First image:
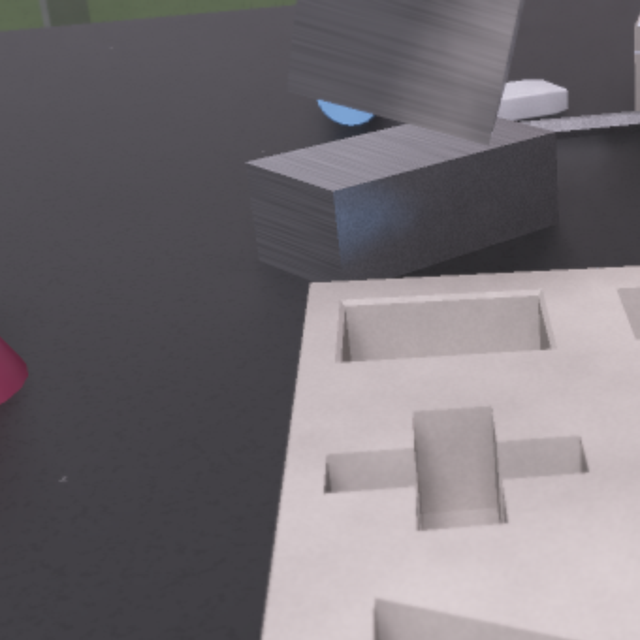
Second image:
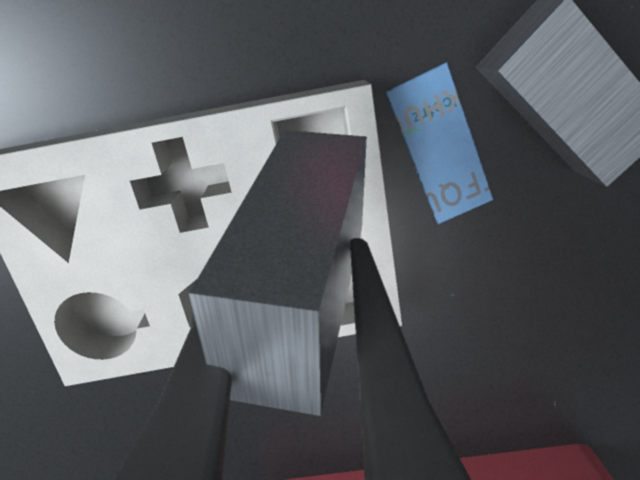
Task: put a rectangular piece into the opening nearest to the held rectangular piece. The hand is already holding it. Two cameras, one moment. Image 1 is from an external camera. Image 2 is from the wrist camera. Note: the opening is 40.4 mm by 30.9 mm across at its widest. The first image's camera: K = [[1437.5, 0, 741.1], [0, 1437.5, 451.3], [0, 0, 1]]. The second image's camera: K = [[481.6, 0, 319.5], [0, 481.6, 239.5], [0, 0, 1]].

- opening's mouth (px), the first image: (444, 323)
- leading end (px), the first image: (402, 83)
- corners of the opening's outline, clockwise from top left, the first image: (344, 301), (537, 291), (551, 347), (340, 360)
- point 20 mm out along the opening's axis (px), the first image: (437, 229)
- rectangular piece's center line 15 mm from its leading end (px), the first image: (414, 11)
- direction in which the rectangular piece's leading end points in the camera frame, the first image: [-0.30, 0.71, 0.64]
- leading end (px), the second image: (325, 181)
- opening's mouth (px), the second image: (317, 161)
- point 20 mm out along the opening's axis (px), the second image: (319, 173)
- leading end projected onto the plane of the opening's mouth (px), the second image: (318, 151)
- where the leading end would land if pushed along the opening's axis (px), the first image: (423, 322)
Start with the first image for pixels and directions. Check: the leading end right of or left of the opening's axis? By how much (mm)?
left, 4 mm
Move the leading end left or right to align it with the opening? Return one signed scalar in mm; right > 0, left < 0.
+4
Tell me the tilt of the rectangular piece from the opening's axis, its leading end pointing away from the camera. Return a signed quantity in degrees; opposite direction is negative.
+17
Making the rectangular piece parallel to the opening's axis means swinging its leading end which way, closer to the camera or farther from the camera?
closer
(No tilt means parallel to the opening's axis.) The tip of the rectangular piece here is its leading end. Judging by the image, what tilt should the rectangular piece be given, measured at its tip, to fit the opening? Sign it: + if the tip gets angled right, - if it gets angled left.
12°
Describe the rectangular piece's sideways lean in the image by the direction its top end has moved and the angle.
Right, 12°
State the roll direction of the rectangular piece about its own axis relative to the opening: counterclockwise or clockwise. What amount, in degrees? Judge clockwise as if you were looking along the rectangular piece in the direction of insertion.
clockwise, 10°
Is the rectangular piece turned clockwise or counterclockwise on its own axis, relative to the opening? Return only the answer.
clockwise
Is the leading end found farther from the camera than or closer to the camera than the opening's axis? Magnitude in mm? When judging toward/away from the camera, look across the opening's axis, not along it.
farther, 1 mm
